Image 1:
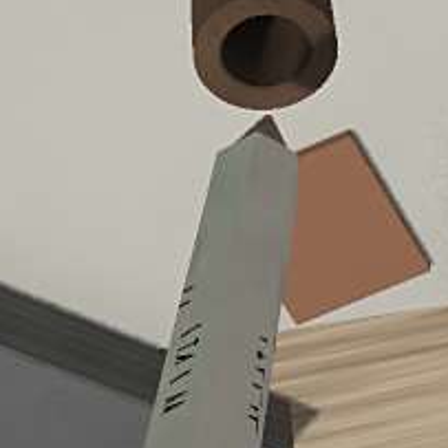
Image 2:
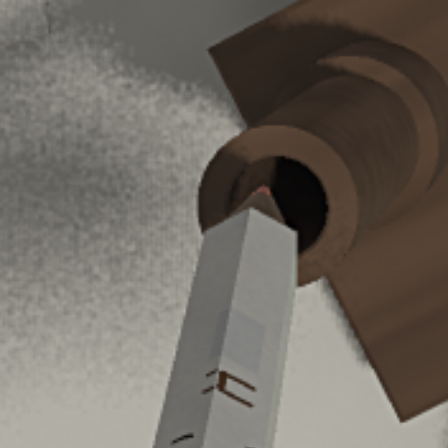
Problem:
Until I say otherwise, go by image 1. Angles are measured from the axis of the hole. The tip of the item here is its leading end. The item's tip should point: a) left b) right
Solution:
a
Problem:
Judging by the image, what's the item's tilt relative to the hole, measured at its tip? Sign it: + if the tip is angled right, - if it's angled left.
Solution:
7°
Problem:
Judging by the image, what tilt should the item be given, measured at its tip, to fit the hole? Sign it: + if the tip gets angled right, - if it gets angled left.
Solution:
-7°
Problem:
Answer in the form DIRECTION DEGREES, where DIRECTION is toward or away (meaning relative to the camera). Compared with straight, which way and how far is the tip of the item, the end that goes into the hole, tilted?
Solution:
away 15
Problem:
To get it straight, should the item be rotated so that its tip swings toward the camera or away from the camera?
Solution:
Toward the camera
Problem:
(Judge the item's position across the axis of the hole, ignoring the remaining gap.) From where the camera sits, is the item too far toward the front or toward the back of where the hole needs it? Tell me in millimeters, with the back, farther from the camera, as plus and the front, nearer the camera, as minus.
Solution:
+3 mm
